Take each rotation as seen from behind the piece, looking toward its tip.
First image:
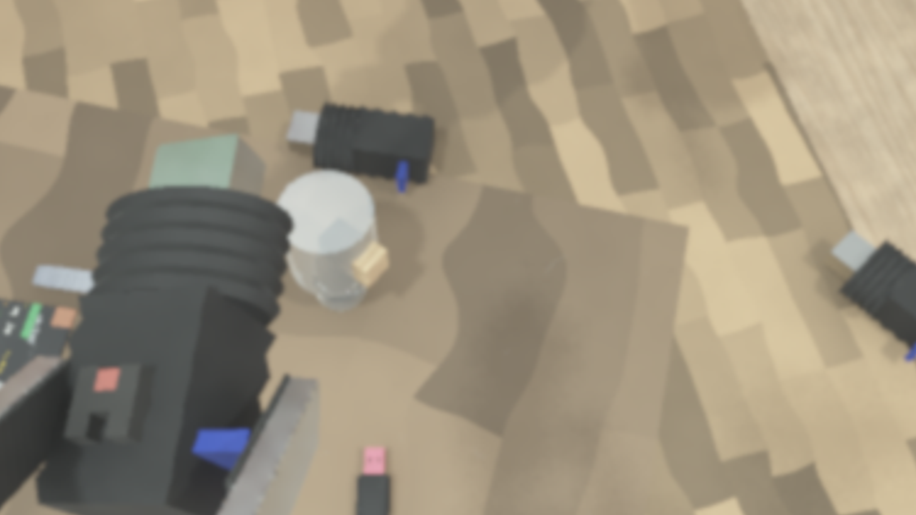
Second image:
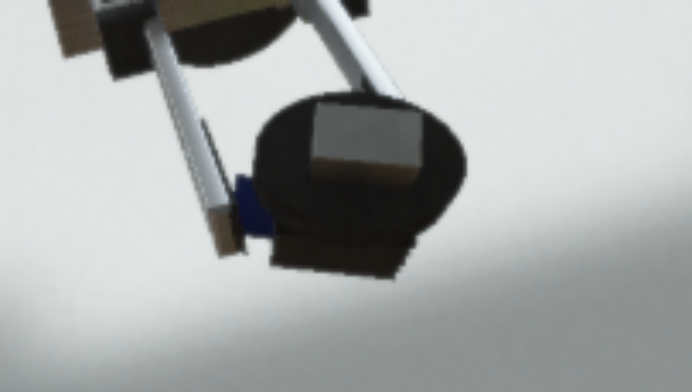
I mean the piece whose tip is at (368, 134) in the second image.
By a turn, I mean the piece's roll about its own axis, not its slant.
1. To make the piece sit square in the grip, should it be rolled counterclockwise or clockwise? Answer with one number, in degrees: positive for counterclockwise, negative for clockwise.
-21
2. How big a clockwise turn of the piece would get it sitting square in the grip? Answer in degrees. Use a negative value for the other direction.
21
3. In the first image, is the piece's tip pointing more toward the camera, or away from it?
away
